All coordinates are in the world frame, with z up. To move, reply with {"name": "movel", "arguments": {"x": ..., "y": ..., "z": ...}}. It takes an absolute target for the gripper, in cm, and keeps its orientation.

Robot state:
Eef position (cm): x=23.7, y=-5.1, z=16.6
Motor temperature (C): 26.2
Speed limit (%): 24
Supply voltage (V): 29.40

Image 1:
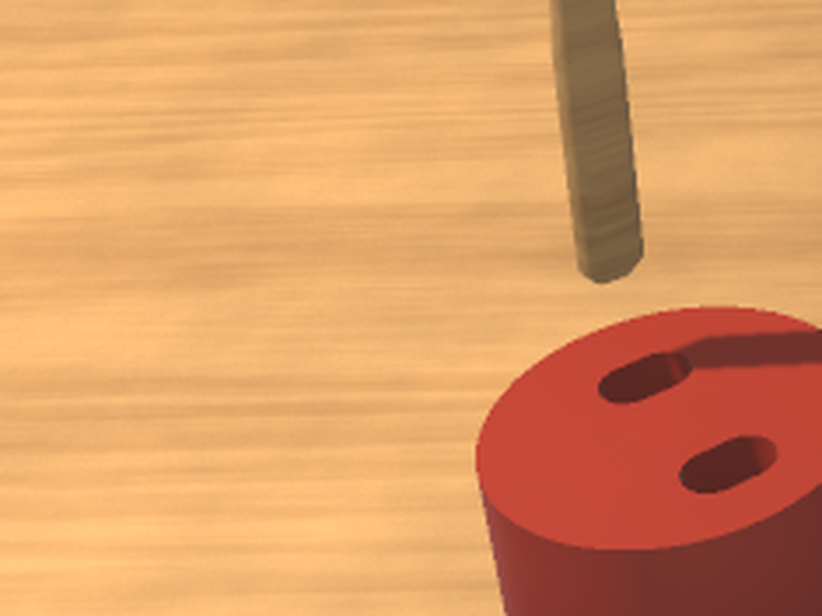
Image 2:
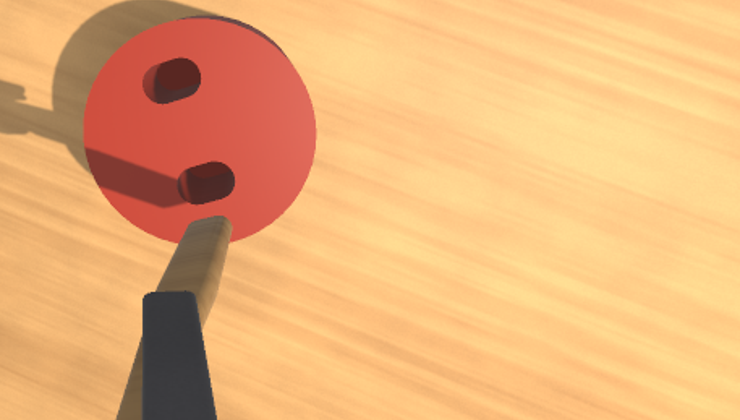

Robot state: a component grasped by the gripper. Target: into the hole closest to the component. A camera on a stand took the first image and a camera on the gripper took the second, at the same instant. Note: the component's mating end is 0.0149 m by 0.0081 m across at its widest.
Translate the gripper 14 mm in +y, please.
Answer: {"name": "movel", "arguments": {"x": 23.7, "y": -3.7, "z": 16.6}}
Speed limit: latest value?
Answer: 24%
